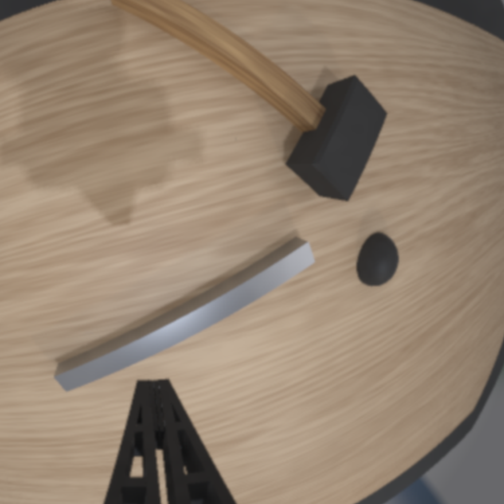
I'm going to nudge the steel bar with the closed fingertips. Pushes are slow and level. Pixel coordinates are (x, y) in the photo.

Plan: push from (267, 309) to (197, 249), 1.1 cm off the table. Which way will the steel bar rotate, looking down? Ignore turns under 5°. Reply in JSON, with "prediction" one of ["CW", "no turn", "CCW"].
{"prediction": "CCW"}
